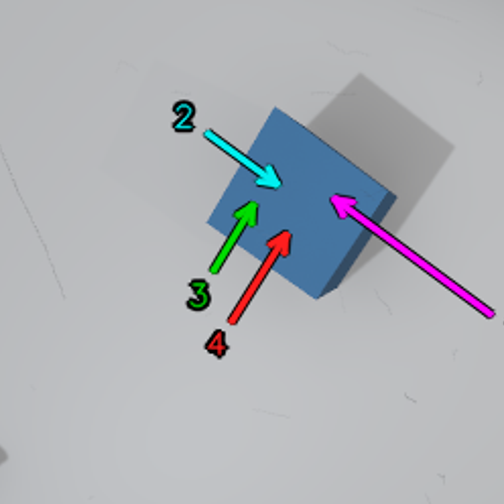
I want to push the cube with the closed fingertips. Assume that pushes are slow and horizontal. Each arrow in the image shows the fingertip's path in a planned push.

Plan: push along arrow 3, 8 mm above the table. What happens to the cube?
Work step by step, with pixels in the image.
The push goes from (213, 270) to (253, 205).
In the image, it goes mostly up.
The center of mass is at (310, 208). Projected to the push's height, it's at (317, 209).
The push's line passes left of the center of mass.
Pushing up, left of the center of mass, turns it clockwise.
Answer: It slides, and turns clockwise by about 25° (seen from above).
